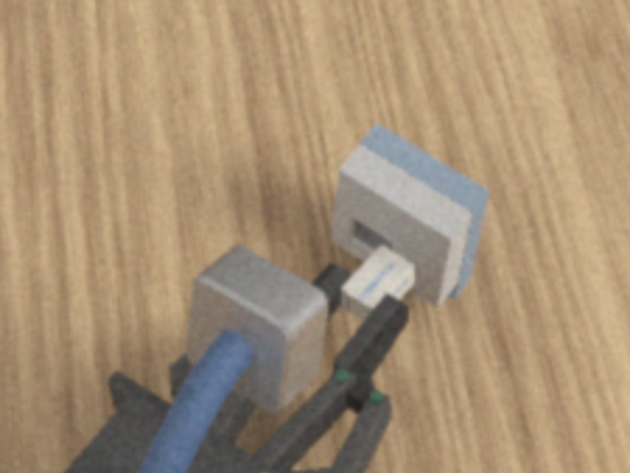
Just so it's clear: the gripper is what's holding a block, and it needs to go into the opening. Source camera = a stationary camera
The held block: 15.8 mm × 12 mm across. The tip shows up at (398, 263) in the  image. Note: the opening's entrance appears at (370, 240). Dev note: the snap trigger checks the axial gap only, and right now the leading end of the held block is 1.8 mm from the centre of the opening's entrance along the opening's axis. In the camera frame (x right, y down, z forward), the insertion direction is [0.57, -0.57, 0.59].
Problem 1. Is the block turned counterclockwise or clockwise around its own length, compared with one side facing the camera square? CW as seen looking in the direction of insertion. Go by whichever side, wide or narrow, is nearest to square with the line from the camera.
Counterclockwise

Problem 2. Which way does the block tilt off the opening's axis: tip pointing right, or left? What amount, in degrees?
4° right

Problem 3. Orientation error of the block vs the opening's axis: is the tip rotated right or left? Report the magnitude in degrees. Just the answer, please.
4° right

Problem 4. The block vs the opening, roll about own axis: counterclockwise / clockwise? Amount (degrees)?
Unclear from this view: probably between 13° clockwise and 19° counterclockwise. I'd look again from closer, or from another side.
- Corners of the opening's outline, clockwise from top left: (353, 219), (390, 243), (387, 261), (351, 238)
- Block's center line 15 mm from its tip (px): (374, 289)
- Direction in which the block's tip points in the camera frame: [0.62, -0.53, 0.58]
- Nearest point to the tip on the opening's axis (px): (367, 243)
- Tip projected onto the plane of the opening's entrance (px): (400, 260)
